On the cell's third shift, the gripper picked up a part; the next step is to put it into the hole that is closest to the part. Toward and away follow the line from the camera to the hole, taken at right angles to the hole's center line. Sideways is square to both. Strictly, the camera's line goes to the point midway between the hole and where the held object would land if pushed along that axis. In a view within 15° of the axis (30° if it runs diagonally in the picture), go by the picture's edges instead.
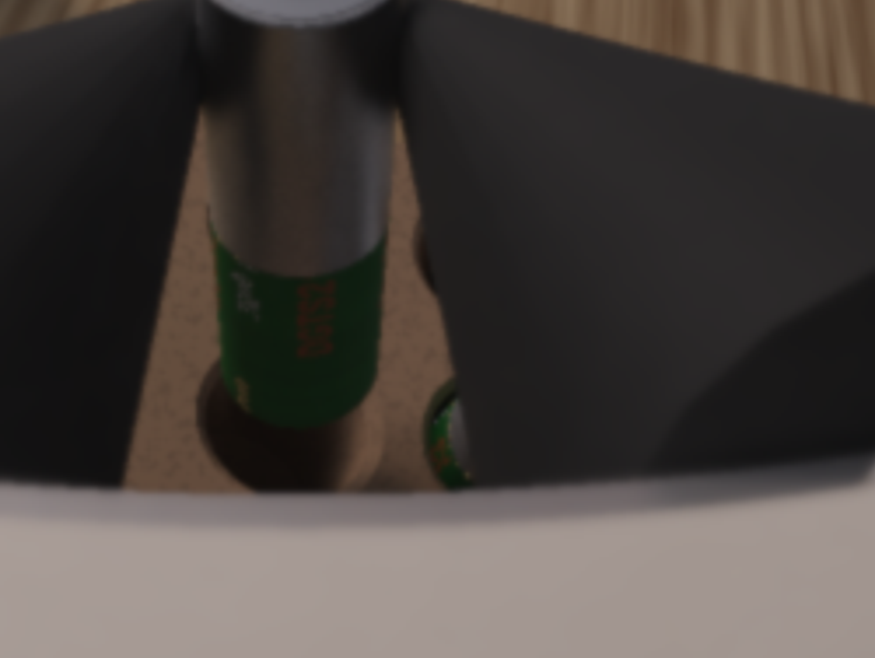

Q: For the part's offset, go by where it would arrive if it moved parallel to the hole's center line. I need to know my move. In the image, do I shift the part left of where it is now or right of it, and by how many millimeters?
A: Right of it, 3.4 mm

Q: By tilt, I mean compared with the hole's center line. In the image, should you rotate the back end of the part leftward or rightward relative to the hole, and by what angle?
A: Rightward, 18°

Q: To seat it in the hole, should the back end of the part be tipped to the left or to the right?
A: right

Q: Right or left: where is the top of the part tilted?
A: left

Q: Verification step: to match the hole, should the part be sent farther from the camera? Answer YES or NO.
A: NO

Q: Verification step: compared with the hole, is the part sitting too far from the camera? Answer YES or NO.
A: YES
